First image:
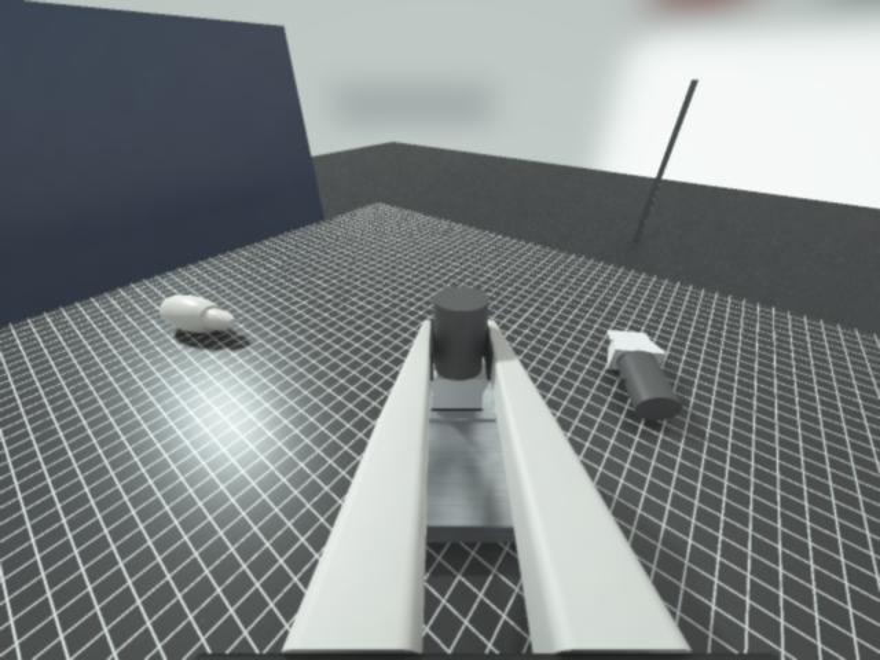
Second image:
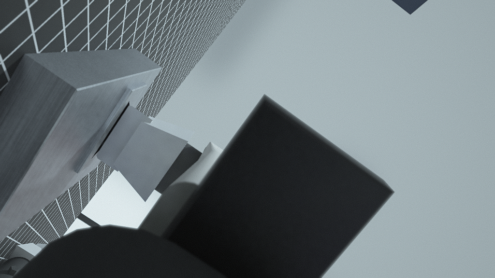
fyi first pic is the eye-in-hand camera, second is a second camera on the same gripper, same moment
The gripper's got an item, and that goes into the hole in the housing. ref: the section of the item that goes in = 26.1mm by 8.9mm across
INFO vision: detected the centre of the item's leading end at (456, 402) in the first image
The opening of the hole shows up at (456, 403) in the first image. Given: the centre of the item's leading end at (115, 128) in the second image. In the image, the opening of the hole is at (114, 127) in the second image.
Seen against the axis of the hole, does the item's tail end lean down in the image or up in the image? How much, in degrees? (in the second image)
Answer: 0 degrees
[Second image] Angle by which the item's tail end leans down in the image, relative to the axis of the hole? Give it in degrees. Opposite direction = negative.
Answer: 0
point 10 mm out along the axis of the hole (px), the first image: (457, 390)
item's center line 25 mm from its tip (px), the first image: (458, 369)
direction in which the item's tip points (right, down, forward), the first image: [0.00, 0.79, 0.61]
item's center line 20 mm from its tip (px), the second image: (157, 156)
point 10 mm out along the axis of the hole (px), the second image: (135, 141)
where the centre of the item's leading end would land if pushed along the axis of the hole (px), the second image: (114, 127)
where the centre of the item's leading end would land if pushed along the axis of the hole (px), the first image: (456, 403)
